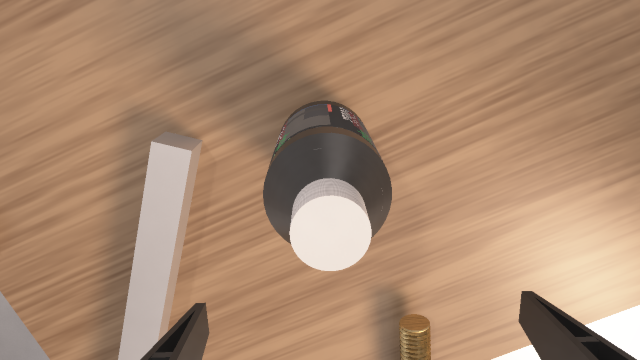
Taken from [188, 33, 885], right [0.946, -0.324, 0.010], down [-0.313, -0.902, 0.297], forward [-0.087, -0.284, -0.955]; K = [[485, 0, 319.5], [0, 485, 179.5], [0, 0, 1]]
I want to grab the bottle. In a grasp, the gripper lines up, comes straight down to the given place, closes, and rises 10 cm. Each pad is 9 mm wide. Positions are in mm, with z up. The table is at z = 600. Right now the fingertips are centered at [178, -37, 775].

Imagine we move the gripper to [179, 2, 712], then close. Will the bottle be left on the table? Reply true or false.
true

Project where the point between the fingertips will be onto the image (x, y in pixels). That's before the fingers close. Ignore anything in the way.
[318, 122]

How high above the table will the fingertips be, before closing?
112 mm
